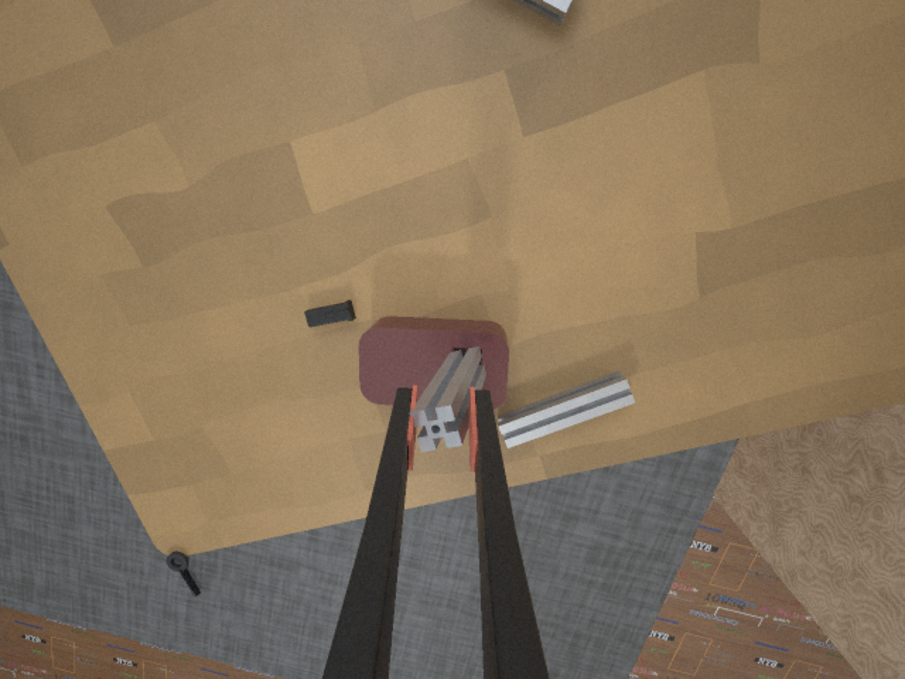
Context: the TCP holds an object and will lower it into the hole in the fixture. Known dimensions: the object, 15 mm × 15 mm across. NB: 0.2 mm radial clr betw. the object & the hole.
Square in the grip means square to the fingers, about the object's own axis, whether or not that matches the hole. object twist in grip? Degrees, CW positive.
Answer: -17°

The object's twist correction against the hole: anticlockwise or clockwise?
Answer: The twist correction is clockwise.

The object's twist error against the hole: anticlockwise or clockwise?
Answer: The twist error is anticlockwise.

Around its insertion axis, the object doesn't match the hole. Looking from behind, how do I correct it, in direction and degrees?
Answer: Clockwise by 17°

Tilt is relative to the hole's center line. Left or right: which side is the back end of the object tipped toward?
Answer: Left

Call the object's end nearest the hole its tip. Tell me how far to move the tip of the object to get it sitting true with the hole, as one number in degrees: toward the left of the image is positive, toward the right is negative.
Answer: 6°

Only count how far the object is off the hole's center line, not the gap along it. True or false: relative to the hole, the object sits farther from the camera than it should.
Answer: False

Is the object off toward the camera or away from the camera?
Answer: toward the camera
